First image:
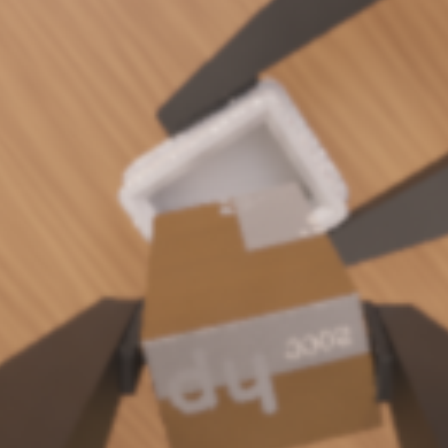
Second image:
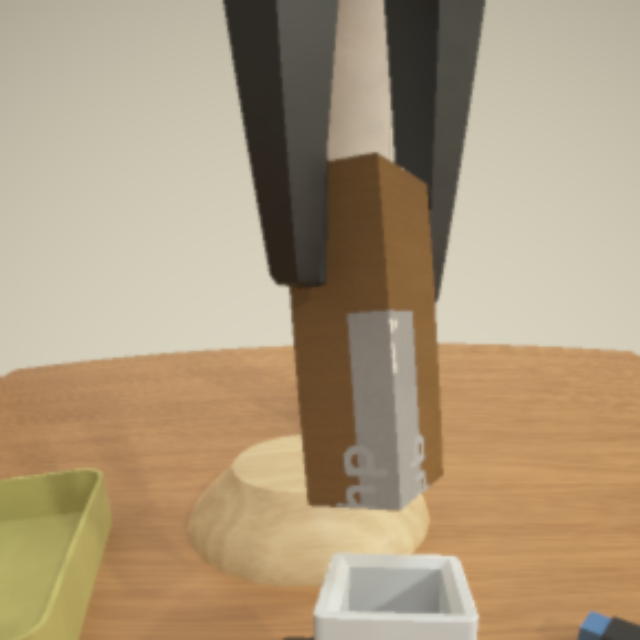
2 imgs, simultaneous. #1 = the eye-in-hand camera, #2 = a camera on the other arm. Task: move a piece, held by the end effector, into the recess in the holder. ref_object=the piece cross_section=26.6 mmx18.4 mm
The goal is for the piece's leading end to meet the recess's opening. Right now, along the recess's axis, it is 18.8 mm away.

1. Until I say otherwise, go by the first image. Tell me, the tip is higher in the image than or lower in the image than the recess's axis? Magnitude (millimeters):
3.6 mm lower
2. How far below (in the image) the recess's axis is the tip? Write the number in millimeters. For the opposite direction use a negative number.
3.6
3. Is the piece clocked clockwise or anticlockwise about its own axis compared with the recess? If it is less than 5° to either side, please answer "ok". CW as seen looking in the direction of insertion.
clockwise
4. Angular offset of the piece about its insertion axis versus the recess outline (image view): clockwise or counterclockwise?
clockwise
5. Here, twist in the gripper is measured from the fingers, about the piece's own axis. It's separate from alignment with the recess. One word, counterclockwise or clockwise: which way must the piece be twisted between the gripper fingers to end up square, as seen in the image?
clockwise
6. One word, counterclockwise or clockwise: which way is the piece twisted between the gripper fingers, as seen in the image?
counterclockwise
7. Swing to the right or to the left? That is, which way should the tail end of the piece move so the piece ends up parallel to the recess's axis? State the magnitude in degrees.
5° left
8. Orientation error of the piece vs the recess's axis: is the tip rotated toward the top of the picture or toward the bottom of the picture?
up
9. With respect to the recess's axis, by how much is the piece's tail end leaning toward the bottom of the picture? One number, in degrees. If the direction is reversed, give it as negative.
2
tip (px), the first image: [235, 245]
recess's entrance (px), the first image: [232, 204]
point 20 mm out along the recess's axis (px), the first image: [229, 227]
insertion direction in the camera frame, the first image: [0.06, -0.14, 0.99]
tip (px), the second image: [380, 489]
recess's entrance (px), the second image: [395, 581]
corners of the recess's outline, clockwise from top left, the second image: [349, 558], [441, 560], [453, 610], [338, 607]
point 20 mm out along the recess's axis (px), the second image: [398, 485]
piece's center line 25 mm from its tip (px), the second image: [372, 363]
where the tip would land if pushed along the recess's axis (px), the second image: [378, 579]
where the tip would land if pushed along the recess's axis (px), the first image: [237, 222]
